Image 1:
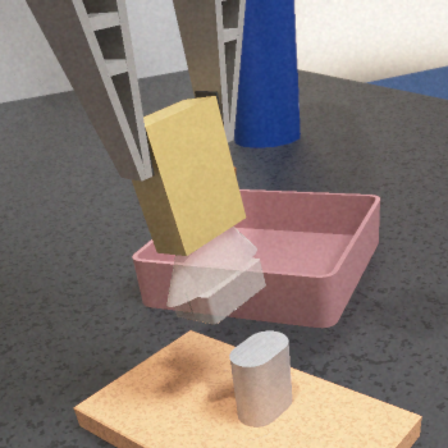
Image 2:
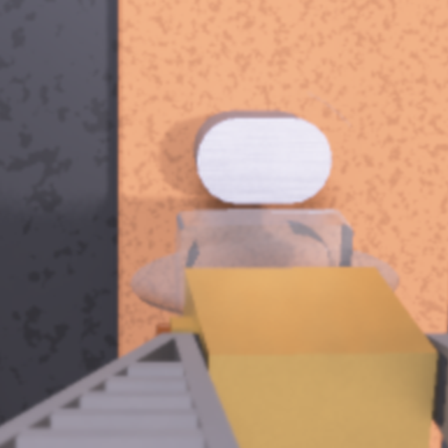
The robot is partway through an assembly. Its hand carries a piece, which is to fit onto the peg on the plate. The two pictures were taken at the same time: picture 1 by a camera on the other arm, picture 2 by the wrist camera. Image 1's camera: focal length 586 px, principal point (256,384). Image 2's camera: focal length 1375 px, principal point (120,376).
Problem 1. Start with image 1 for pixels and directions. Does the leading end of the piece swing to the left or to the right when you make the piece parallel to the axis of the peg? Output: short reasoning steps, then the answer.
Leading end at (222,301)
50 mm back along its center line: (180,162)
If it were straight, that would be at (202,160)
The difference has a component of 22.2 px to the left
At about 3.17 px/mm, that's 22.2 / 3.17 = 7.0 mm
Its tail end leans asin(7.0 / 50) = 8° that way, so its leading end points to the right
Answer: Left
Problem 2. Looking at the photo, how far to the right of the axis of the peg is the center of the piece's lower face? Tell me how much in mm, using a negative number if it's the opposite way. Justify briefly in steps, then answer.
Leading end at (222,301), peg at (259,348)
Gap along the axis ≈ 13.7 mm
Pushed straight on, it lands at (226,333)
Its miss has a component of 30.4 px to the left
Scale that way ≈ 2.71 px/mm
Offset = 30.4 / 2.71 = 11.2 mm
Answer: -11.2
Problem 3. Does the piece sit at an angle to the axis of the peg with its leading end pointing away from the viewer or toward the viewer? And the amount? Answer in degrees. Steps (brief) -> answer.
If it were straight, the piece would be seen about 62° from end-on
It's seen about 65° from end-on
Its tail end leans 65 - 62 = 3° away from the viewer, so its leading end points toward the viewer
Answer: 3° toward
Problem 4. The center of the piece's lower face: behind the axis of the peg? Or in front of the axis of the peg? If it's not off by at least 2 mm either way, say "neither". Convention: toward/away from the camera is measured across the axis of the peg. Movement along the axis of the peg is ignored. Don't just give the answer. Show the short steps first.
Leading end at (222,301), peg at (259,348)
Gap along the axis ≈ 13.7 mm
Pushed straight on, it lands at (226,333)
Its miss has a component of 19.0 px away from the viewer
Scale that way ≈ 1.44 px/mm
Offset = 19.0 / 1.44 = 13.2 mm
Answer: Behind
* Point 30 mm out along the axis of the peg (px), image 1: (251,272)
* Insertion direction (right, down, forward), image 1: [0.09, 0.80, 0.59]
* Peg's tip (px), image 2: (264,161)
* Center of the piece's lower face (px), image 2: (257,264)
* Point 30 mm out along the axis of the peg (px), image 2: (278,176)
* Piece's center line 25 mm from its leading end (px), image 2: (277,309)
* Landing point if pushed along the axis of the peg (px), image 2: (252,253)
